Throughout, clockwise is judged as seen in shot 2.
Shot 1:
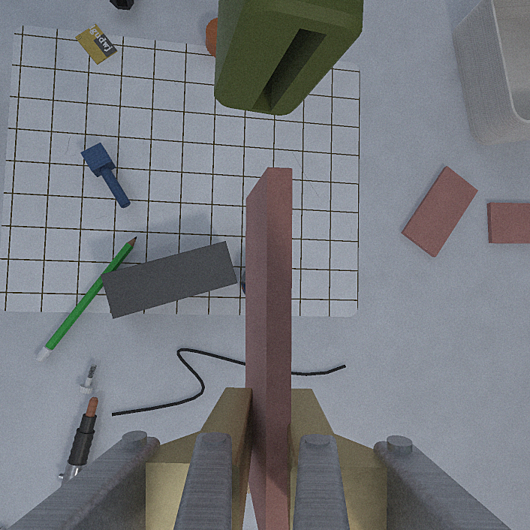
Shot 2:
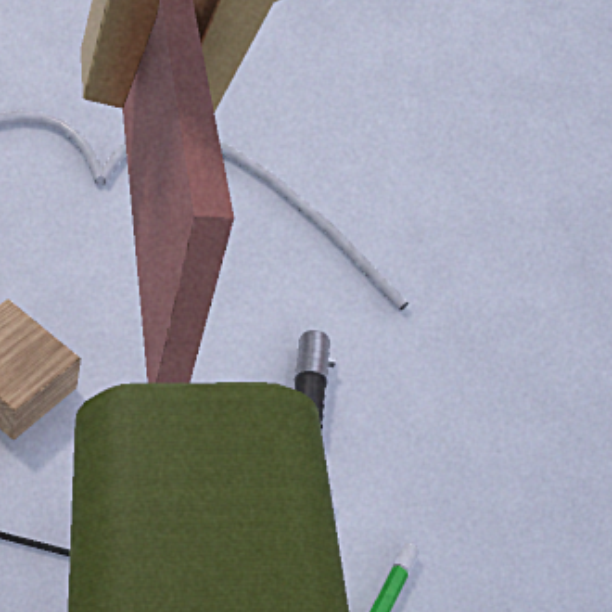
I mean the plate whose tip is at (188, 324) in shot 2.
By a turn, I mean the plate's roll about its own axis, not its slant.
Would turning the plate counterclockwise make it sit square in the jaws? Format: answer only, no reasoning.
no

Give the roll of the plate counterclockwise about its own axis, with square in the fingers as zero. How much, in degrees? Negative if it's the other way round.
10

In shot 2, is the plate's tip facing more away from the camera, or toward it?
toward
